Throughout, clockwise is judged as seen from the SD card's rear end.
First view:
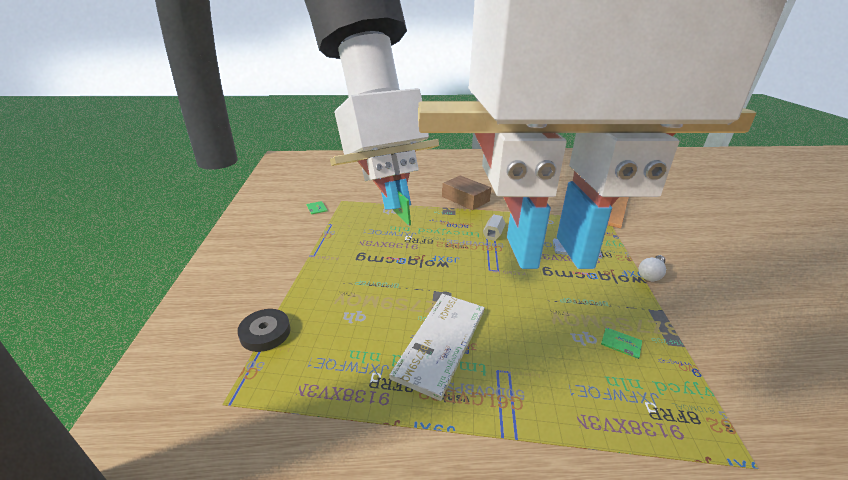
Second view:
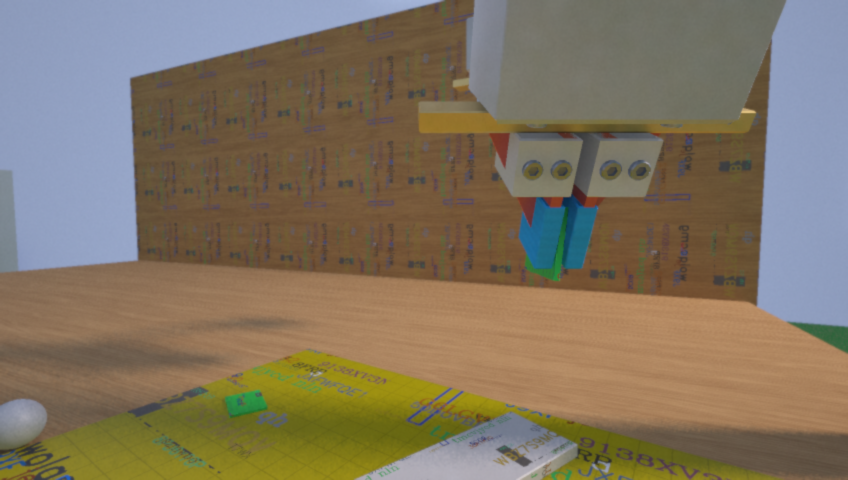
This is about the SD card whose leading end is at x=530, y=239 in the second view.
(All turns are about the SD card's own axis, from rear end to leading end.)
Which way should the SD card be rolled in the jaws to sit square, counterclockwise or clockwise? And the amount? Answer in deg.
Counterclockwise, 6 degrees
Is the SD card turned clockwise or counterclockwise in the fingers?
Clockwise
